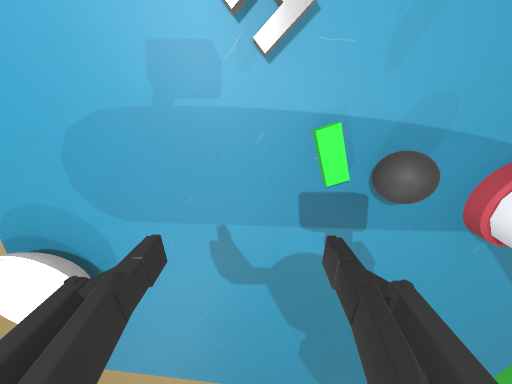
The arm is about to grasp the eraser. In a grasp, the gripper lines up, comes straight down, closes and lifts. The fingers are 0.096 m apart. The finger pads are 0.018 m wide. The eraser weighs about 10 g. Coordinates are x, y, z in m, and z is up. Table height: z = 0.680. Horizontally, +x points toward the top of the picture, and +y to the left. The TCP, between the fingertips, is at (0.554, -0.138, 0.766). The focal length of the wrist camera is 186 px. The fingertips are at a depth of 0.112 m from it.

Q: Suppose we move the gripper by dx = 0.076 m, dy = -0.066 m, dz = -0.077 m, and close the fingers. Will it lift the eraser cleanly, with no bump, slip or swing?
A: No.
